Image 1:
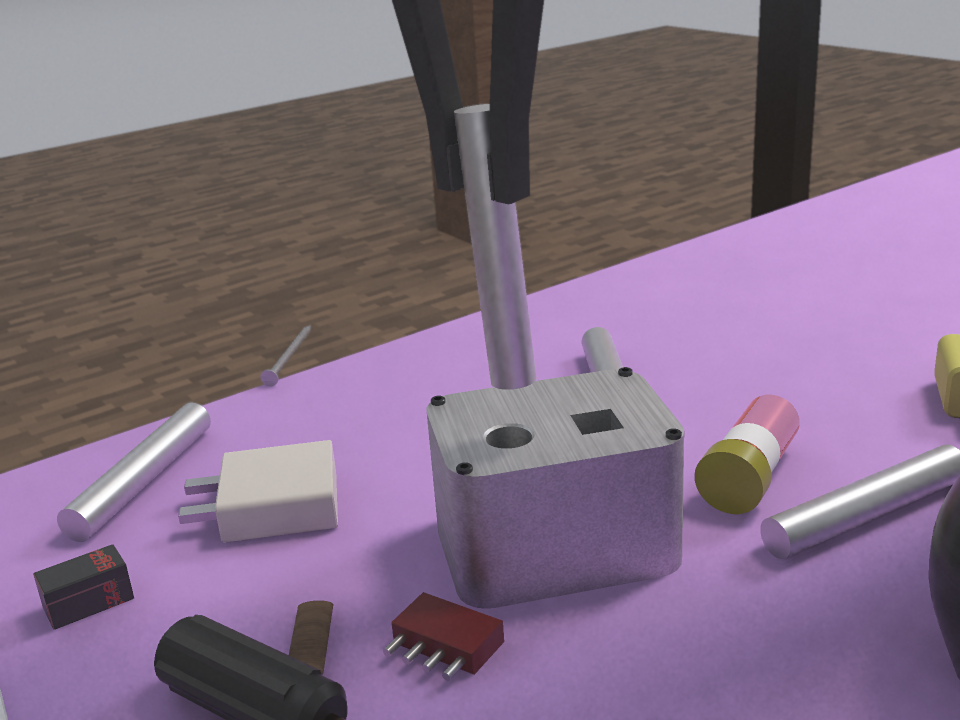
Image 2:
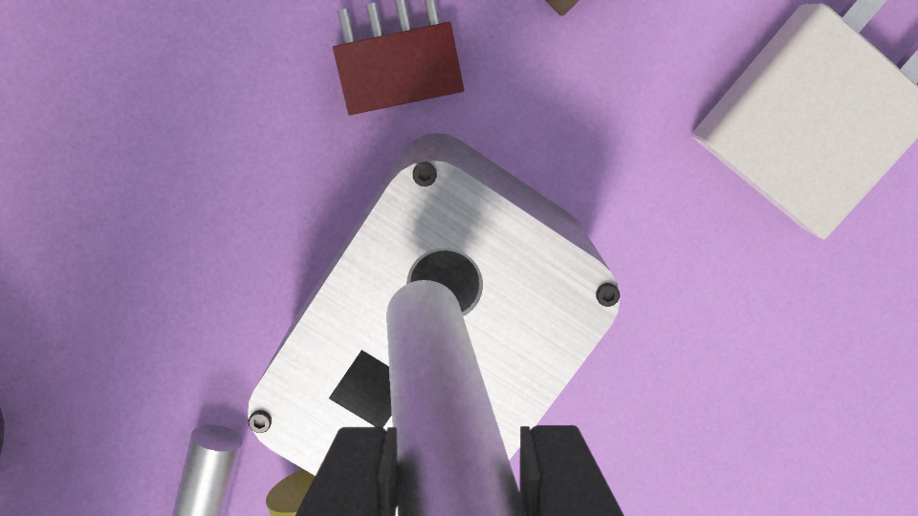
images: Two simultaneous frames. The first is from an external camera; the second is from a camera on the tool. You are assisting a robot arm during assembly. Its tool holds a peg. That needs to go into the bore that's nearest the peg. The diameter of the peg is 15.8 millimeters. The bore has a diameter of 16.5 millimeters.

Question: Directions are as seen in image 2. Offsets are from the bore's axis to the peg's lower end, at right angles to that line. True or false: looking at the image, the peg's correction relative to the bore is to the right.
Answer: True
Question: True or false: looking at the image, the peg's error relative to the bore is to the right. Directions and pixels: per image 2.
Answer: False
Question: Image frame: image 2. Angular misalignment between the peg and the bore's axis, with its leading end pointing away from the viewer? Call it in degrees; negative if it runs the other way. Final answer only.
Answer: 0
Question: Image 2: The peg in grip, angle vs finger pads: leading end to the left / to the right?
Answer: Left
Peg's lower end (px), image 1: [513, 380]
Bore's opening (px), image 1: [508, 435]
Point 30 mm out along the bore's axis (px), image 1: [504, 359]
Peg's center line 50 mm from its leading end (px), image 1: [495, 239]
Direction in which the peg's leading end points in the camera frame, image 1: [0.13, 0.93, 0.36]
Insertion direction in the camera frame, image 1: [0.06, 0.90, 0.43]
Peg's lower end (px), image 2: [423, 315]
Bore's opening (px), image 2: [444, 284]
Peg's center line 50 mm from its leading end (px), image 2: [443, 421]
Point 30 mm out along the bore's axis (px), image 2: [442, 327]
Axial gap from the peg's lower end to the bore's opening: 23.2 mm
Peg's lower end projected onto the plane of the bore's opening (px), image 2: [427, 284]
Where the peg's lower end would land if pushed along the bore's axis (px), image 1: [517, 439]
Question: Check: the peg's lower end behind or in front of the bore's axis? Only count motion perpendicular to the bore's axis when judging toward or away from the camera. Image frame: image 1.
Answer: In front
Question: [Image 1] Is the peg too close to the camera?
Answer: Yes.
